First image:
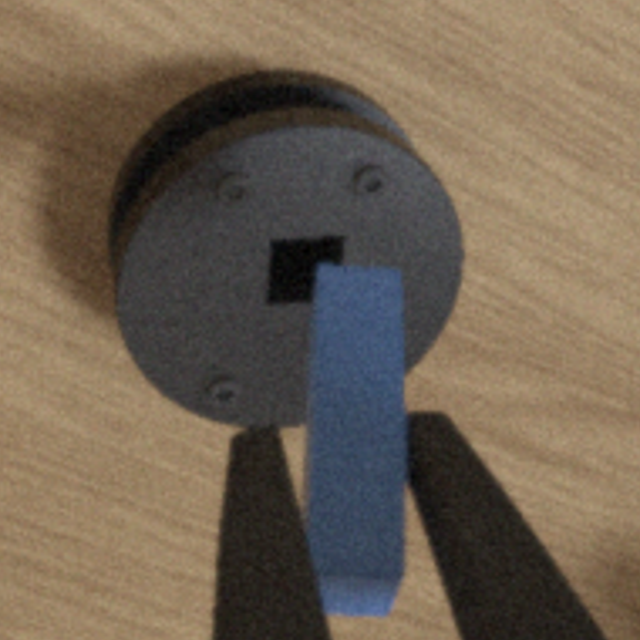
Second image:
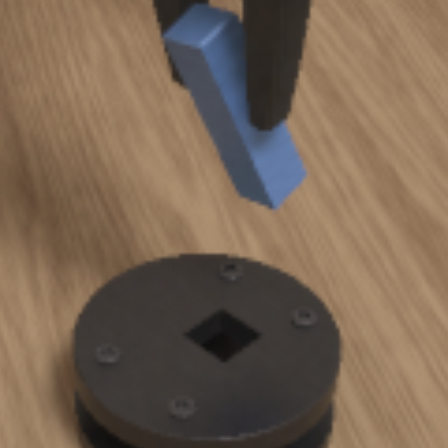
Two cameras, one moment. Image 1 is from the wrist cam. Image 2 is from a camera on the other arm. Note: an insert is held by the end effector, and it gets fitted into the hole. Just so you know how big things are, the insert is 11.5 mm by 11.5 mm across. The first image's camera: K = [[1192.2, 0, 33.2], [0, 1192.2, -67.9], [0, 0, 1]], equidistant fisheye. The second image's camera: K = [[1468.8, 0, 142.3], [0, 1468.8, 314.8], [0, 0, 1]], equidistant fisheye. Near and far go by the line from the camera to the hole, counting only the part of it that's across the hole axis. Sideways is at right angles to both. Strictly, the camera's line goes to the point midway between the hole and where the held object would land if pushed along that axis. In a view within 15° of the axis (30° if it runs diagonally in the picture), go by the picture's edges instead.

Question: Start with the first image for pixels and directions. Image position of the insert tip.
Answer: (354, 290)
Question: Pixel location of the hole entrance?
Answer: (305, 270)
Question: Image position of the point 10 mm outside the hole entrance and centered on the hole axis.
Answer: (317, 300)
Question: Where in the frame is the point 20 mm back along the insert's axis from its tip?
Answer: (354, 404)
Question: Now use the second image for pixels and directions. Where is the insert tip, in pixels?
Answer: (273, 187)
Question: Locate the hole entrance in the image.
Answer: (222, 335)
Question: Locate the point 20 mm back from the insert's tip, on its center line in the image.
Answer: (244, 123)
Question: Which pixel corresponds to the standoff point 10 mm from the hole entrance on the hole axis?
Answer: (224, 303)
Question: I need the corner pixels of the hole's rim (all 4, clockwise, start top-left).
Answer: (182, 335), (221, 308), (262, 335), (224, 363)
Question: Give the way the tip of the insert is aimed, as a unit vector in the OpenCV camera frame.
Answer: [0.37, 0.63, 0.68]
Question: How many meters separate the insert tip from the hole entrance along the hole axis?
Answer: 0.0338 m
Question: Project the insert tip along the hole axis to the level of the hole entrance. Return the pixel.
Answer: (265, 300)
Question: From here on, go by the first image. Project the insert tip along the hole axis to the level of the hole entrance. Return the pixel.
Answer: (305, 187)
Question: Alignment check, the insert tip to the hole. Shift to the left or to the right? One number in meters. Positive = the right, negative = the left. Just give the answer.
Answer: -0.0058
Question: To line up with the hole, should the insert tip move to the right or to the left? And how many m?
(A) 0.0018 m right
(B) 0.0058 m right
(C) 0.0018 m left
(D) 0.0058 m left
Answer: D
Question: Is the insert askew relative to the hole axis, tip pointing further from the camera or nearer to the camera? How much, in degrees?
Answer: 12° nearer
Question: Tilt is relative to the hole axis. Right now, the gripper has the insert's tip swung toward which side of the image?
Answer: Right
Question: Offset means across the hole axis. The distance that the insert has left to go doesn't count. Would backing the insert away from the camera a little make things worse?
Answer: No
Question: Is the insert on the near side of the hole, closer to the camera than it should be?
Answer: Yes
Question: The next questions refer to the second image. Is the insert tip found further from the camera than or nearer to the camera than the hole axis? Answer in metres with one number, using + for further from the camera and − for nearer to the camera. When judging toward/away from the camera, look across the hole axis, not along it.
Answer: 0.0130
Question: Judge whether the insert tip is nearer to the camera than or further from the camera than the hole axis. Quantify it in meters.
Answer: 0.0130 m further
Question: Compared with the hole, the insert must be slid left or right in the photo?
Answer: Left
